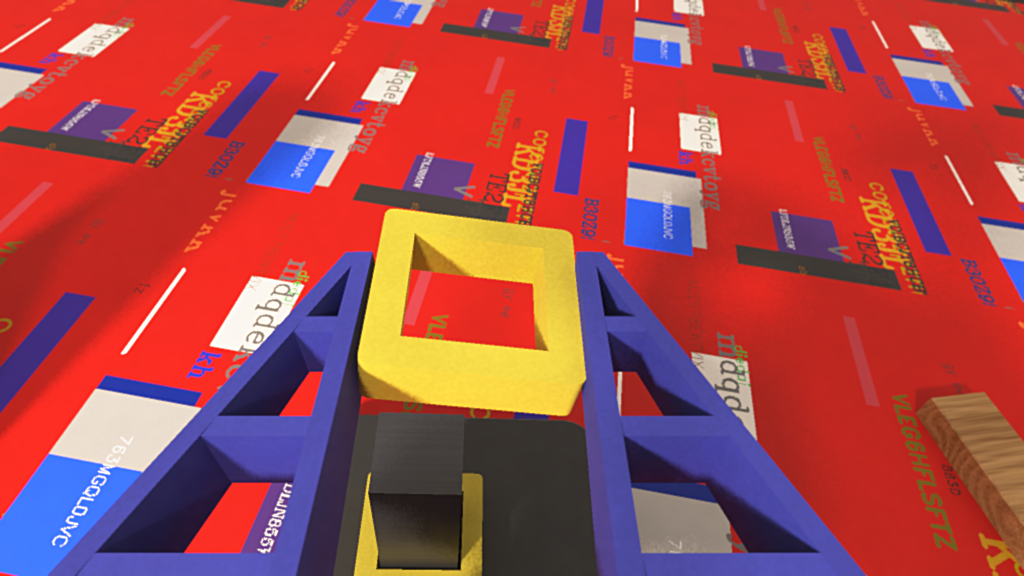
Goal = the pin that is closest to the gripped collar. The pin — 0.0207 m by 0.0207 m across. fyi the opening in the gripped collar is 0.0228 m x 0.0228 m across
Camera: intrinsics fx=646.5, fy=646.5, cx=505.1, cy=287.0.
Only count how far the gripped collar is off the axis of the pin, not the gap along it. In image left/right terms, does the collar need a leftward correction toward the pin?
Yes

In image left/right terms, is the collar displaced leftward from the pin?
No

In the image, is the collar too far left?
No

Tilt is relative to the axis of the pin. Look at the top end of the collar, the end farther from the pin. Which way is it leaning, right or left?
Right

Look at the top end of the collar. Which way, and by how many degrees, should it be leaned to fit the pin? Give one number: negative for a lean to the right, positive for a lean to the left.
+5°

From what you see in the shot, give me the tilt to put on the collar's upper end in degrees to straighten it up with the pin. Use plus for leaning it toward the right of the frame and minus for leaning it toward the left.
-5°

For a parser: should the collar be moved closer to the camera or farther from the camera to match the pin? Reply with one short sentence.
It should be moved farther from the camera.
